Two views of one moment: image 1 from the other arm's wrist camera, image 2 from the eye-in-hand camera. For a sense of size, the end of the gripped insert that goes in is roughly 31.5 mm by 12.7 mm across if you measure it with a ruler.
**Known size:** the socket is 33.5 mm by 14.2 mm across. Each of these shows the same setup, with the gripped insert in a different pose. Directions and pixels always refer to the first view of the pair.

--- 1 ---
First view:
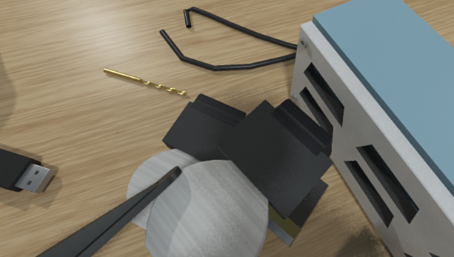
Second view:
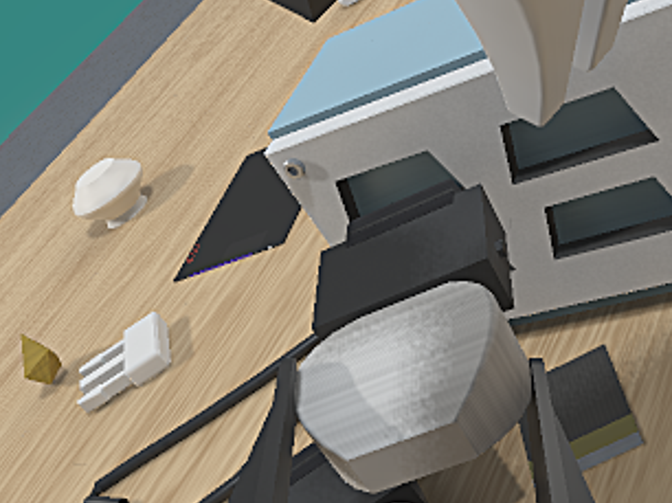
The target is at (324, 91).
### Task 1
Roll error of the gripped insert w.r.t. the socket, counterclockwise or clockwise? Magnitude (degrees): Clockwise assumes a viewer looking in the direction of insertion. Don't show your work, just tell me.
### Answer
3.5° clockwise
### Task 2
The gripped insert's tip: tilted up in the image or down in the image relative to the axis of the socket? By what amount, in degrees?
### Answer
17.3° up
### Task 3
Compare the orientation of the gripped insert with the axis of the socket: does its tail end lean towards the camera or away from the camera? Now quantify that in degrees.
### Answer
4.5° towards
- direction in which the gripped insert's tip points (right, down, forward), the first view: [0.70, -0.61, 0.37]
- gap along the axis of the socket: 0.014 m

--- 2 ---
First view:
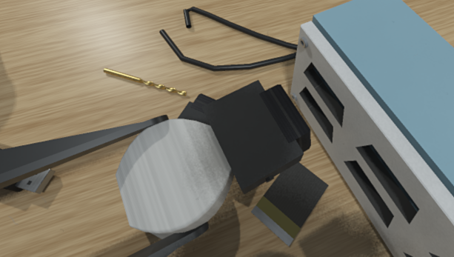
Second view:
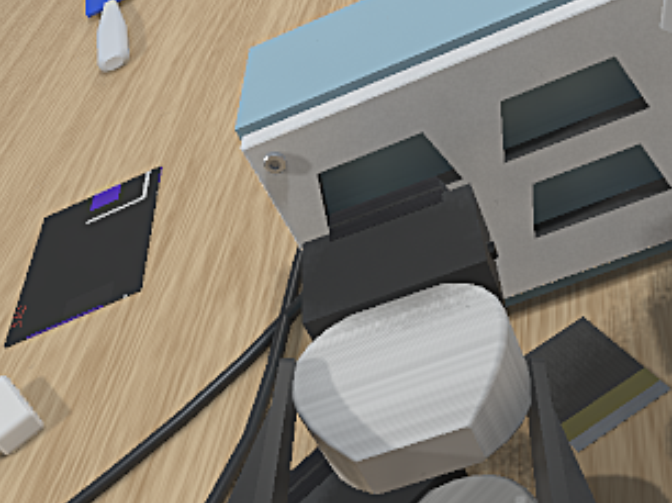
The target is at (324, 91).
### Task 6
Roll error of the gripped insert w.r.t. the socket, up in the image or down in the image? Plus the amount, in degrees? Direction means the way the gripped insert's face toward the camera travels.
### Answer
2.2° down
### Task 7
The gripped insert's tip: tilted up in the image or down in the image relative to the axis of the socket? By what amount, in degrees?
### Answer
2.2° up
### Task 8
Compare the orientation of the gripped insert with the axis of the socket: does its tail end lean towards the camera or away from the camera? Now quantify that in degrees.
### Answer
0.9° away
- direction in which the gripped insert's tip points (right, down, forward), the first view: [0.87, -0.42, 0.26]
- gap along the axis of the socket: 0.017 m

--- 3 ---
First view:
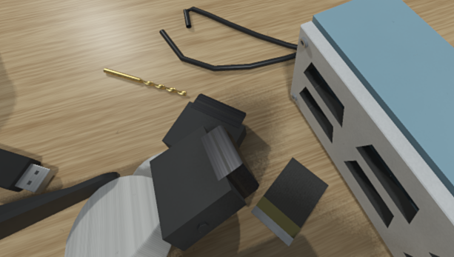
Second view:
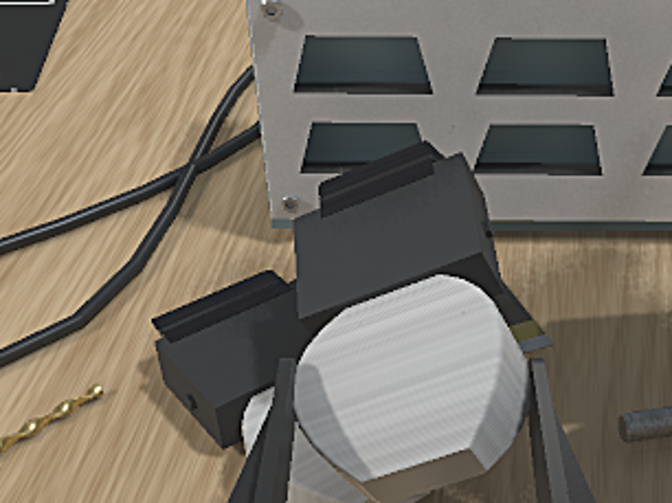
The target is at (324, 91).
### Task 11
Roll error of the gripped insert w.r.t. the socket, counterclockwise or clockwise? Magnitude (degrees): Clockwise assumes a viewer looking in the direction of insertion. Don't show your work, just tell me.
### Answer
24.0° counterclockwise
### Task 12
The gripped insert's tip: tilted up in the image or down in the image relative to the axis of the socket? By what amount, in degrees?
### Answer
9.1° up
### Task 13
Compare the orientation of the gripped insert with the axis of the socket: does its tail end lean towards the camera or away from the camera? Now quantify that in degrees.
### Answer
7.6° away
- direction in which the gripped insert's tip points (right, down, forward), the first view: [0.82, -0.55, 0.16]
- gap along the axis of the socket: 0.045 m

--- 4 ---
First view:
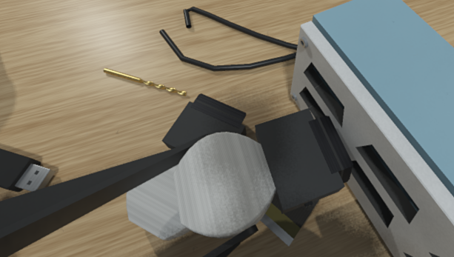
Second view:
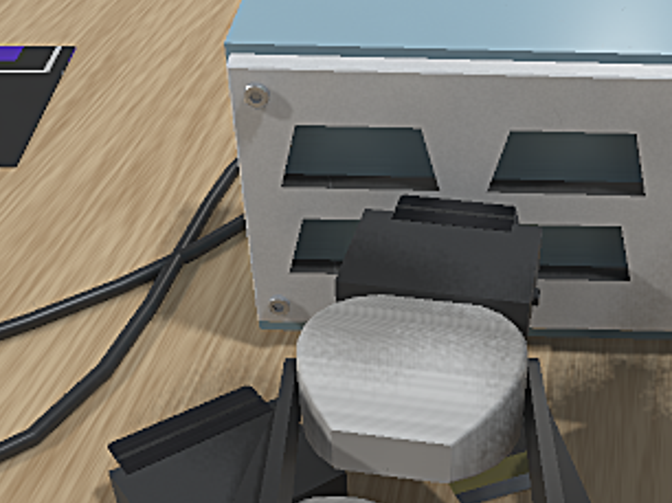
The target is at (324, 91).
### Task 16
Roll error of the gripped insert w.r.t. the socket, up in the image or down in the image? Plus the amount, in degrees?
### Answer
0.0°
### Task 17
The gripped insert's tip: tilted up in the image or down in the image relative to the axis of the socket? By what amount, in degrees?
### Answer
8.2° down
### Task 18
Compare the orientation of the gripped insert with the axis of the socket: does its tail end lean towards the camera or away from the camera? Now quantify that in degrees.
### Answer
2.3° away
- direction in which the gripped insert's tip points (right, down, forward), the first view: [0.94, -0.27, 0.20]
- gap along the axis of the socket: 0.004 m
